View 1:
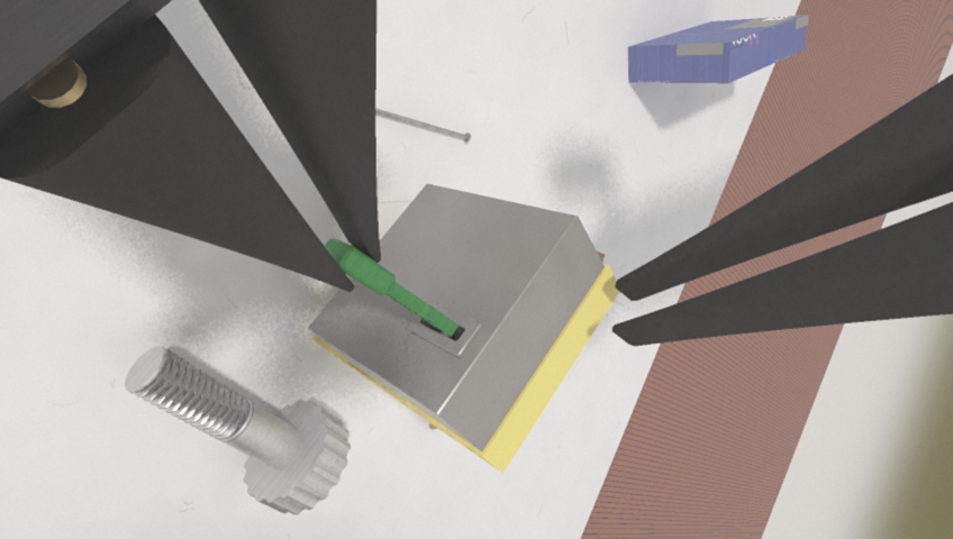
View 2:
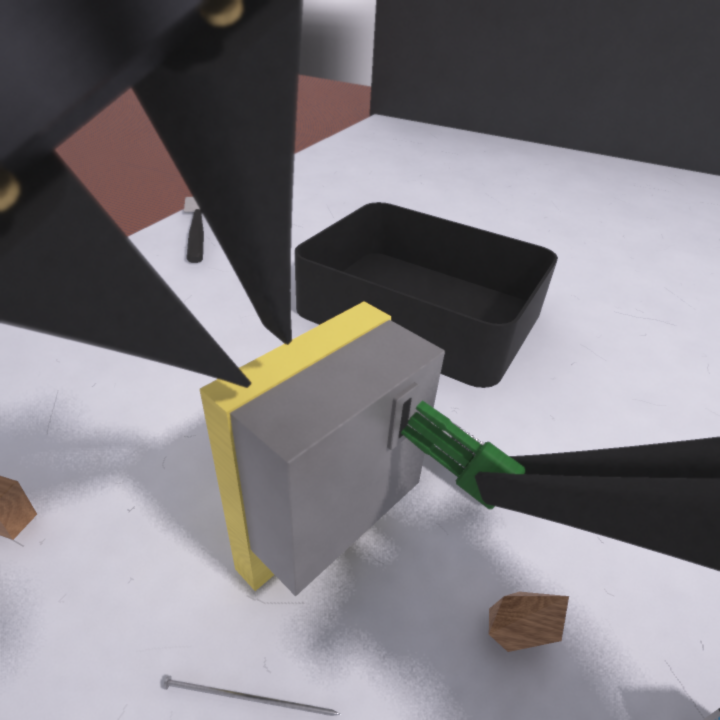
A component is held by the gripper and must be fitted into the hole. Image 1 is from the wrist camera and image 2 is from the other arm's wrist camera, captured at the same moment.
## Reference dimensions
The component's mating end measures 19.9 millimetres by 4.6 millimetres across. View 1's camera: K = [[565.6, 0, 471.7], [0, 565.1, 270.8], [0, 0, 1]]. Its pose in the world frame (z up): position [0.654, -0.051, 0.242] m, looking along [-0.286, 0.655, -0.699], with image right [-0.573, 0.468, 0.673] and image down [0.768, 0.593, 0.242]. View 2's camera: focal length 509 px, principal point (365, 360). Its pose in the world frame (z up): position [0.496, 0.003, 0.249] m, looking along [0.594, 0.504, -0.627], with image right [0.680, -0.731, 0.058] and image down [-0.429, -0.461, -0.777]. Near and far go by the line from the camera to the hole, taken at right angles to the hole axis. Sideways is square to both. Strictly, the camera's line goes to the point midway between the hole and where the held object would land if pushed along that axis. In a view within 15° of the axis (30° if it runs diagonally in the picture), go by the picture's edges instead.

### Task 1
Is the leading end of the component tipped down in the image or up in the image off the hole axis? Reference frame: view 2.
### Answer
Up
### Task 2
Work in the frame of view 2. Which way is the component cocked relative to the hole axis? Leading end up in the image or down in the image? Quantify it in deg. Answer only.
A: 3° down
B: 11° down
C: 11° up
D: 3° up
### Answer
D
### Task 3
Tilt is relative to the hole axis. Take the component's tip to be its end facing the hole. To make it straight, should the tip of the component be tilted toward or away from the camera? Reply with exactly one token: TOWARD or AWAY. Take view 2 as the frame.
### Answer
AWAY
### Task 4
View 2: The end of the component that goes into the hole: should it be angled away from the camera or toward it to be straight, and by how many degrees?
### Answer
Away from the camera, 16°
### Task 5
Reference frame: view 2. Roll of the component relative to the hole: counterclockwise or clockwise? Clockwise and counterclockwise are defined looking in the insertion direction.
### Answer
Clockwise
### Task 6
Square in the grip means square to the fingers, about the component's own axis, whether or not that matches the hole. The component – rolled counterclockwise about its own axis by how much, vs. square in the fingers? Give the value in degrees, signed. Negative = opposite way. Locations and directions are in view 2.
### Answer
-1
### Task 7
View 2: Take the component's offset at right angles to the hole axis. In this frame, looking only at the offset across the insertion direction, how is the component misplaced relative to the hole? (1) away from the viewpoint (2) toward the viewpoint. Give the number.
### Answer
2
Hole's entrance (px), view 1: (441, 325)
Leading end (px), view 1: (443, 323)
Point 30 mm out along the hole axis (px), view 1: (393, 274)
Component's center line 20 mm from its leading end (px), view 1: (398, 293)
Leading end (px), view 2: (411, 417)
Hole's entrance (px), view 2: (404, 418)
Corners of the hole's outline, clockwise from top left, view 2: (403, 403), (412, 396), (406, 432), (398, 439)
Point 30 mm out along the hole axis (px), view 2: (466, 460)
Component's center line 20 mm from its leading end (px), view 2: (452, 448)
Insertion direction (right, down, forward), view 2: [-0.73, -0.46, 0.50]
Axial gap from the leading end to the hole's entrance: 3.0 mm
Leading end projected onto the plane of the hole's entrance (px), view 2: (405, 413)
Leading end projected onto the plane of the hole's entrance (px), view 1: (447, 328)
